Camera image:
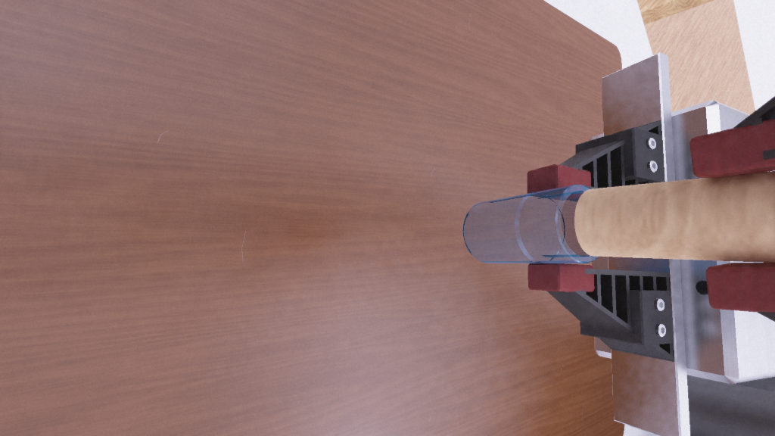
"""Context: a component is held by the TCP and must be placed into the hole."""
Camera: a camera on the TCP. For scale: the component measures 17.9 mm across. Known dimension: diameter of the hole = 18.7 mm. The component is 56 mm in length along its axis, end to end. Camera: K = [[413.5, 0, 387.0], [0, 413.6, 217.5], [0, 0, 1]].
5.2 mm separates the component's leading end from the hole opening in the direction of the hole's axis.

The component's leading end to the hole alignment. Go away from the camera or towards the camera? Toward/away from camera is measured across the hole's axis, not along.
Away
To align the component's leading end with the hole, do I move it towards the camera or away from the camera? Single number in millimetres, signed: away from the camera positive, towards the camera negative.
3.2
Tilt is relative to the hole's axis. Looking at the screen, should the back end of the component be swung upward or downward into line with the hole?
upward
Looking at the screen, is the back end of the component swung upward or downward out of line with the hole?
downward
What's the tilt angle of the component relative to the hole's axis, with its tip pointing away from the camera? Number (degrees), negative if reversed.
-6
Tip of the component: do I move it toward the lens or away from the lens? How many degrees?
Away from the lens, 6°
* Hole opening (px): (583, 223)
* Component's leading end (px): (593, 222)
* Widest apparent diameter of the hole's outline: 66 px
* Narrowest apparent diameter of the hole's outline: 42 px
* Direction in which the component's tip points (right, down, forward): [-0.57, 0.04, 0.82]
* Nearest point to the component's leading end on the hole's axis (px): (600, 222)
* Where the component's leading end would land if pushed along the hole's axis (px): (576, 224)
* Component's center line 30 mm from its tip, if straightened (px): (727, 210)
